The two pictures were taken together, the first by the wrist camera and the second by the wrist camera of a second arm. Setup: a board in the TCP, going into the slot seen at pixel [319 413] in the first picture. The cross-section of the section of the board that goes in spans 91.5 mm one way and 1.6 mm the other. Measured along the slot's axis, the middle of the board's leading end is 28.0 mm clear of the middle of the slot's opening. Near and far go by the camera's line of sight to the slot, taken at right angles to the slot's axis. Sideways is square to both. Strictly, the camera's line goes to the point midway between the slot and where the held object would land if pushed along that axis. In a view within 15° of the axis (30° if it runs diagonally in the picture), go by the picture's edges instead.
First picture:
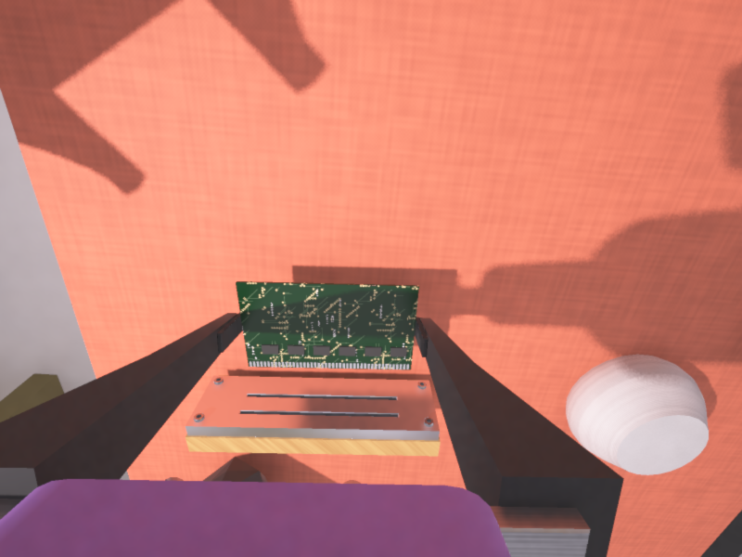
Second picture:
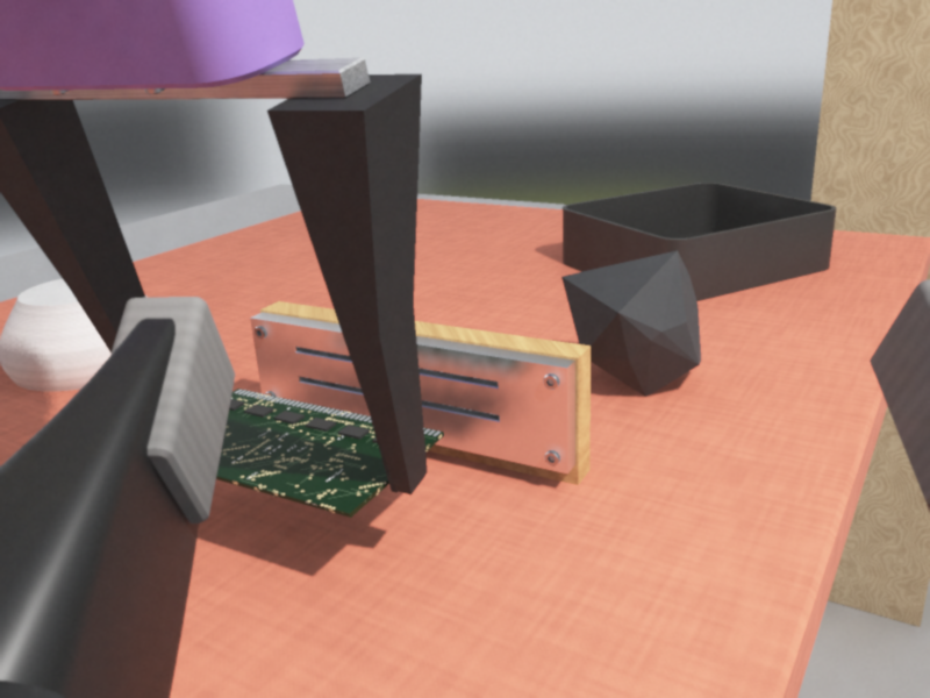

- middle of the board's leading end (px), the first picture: (330, 367)
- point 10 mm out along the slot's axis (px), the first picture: (318, 400)
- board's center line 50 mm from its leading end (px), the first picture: (327, 289)
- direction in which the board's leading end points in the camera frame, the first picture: [-0.03, 0.90, 0.44]
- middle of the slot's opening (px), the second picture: (389, 366)
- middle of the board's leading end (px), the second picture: (334, 410)
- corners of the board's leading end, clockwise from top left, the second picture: (242, 389), (438, 430), (438, 434), (243, 393)
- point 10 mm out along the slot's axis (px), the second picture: (374, 375)
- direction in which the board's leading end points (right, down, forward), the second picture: [0.48, -0.35, 0.81]
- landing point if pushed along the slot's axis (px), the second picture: (378, 381)
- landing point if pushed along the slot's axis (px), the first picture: (331, 404)
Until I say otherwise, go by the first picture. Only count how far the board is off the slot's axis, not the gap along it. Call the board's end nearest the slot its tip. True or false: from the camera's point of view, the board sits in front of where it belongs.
False
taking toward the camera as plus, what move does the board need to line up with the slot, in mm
+6.5 mm
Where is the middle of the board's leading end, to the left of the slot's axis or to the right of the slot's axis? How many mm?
right, 7.0 mm
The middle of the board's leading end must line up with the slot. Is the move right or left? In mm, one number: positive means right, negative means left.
-7.0
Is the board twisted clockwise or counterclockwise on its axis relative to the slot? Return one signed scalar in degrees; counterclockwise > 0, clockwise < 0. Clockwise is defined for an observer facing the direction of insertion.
0.0
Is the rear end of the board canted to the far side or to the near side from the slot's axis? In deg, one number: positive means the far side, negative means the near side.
+0.2
